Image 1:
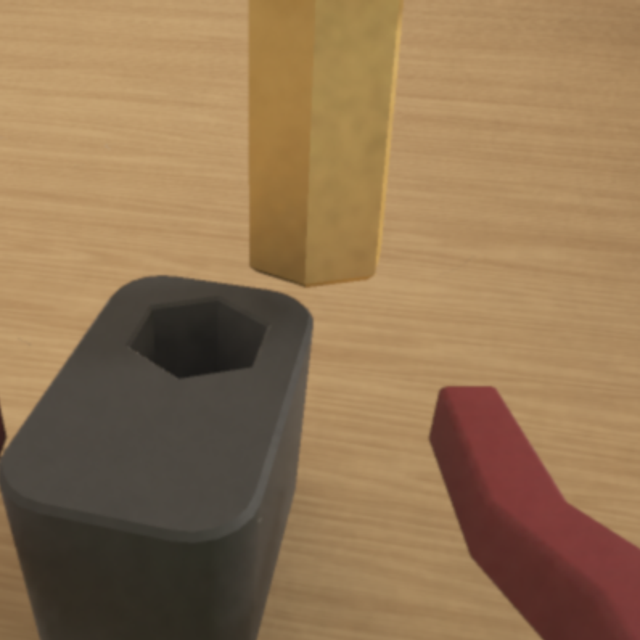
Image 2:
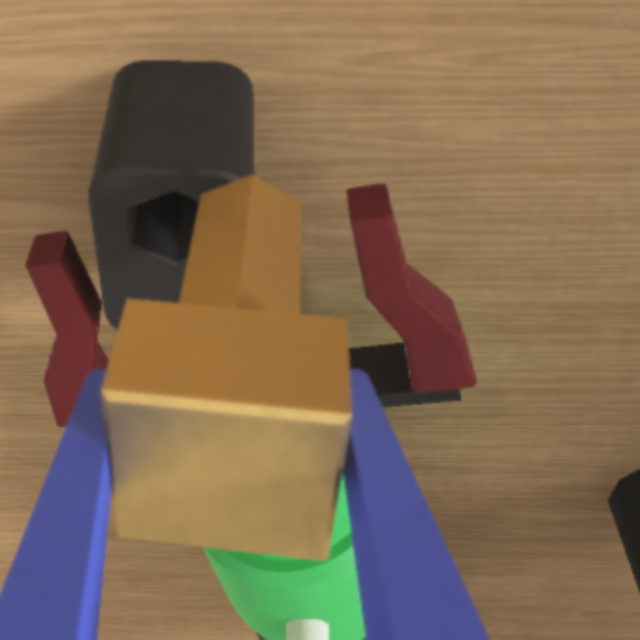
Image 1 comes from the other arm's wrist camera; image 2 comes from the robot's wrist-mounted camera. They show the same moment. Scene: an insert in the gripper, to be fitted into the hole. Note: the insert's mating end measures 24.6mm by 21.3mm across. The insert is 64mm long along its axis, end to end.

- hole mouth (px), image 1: [199, 334]
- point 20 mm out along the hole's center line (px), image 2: [168, 297]

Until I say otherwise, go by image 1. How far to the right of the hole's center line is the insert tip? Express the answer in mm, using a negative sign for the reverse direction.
+20

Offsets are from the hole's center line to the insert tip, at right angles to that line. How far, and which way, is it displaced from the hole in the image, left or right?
20 mm right
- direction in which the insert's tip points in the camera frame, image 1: [0.02, 0.84, 0.54]

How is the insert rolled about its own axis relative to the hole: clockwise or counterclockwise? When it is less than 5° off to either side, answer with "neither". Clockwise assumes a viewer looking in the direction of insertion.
neither

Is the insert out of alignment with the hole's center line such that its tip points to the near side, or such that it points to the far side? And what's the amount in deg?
9° to the near side

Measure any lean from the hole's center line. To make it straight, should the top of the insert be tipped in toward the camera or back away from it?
It should be tipped 9 degrees in toward the camera.

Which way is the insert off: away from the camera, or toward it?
away

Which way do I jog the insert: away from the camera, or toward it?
toward
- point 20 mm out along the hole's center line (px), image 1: [198, 228]
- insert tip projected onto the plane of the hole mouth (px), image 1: [311, 307]
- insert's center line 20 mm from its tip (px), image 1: [321, 146]
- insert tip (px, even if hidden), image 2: [250, 217]
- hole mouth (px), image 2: [174, 229]
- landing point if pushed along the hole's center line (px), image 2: [250, 189]
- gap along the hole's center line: 9 mm
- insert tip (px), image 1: [316, 265]
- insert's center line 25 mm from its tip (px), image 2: [241, 298]

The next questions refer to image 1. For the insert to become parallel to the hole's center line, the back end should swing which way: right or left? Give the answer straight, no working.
right

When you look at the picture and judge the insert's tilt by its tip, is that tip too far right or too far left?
The tip is too far right.

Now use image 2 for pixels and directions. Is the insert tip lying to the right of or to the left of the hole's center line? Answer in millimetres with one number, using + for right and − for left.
+17

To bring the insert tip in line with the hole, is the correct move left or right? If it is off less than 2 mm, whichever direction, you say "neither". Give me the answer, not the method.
left

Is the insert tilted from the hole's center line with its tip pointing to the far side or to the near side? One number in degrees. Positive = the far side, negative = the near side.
+9
